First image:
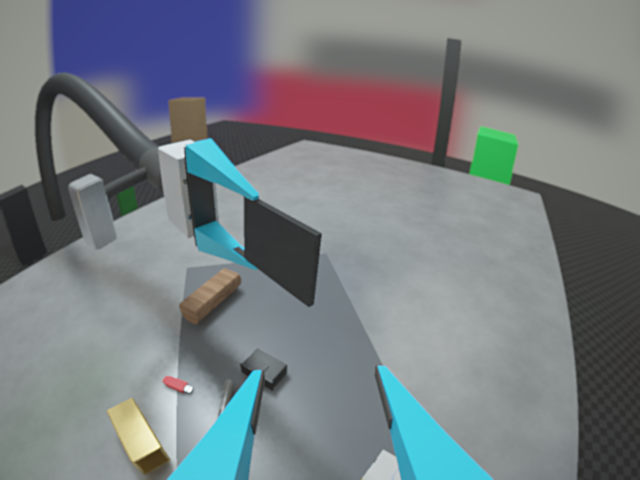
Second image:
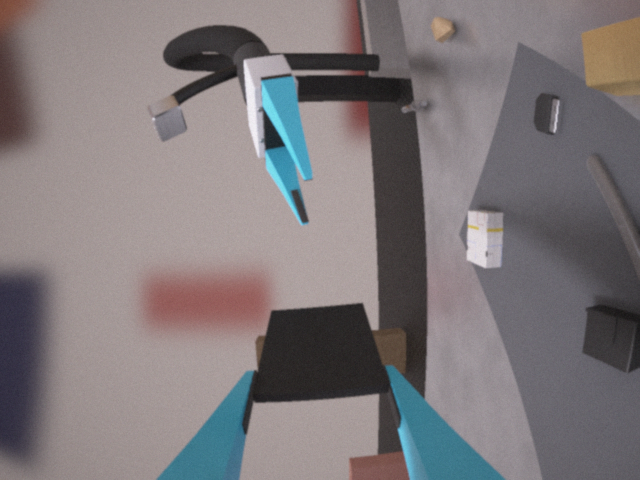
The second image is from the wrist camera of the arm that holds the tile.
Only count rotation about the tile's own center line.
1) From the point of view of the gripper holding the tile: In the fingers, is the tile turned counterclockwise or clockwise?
counterclockwise
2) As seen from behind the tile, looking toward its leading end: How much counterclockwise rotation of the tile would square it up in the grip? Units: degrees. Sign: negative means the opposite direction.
-3
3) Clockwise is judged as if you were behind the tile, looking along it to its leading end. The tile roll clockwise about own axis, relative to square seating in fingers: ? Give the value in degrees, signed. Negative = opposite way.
-3
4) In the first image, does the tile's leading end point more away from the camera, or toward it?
toward
